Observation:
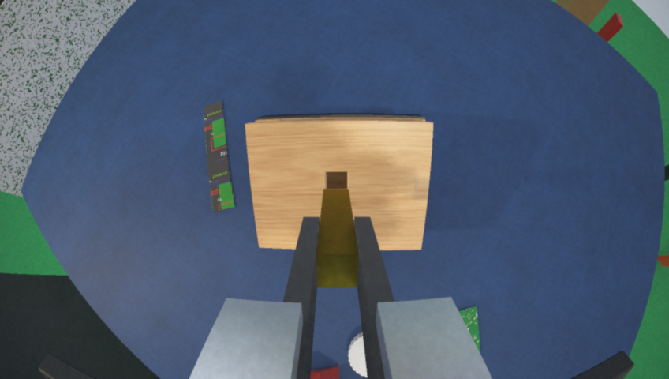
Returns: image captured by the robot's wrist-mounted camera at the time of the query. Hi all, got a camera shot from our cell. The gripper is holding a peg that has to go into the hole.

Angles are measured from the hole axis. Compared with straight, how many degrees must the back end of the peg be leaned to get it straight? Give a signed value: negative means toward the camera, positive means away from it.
+2°

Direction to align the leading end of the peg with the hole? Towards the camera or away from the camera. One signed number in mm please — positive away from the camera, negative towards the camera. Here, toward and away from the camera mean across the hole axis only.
0

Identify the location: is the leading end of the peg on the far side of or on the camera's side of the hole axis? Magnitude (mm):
0 mm

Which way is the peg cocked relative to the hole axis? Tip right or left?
left

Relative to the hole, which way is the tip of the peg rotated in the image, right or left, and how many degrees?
Left, 3 degrees

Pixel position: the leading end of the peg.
(335, 201)

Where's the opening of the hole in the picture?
(336, 182)

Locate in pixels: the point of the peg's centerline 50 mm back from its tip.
(336, 246)

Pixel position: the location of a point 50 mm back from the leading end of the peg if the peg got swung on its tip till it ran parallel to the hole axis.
(329, 248)

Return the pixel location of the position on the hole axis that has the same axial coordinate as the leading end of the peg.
(333, 201)

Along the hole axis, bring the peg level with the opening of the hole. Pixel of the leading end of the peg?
(338, 182)

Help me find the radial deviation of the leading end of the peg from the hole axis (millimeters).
1 mm

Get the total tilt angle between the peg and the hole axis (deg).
3 deg
